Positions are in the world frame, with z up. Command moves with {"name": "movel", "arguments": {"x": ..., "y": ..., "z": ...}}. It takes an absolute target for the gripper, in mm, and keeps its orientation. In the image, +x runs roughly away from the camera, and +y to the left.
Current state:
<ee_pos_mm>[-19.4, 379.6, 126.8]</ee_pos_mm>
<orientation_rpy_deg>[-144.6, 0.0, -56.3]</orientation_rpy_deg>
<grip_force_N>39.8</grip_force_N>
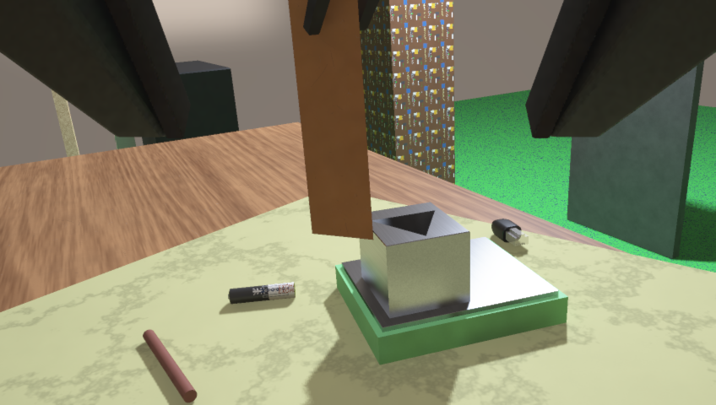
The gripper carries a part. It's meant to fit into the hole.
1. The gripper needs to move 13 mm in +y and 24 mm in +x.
{"name": "movel", "arguments": {"x": 4.6, "y": 392.6, "z": 126.8}}
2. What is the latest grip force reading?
39.8 N
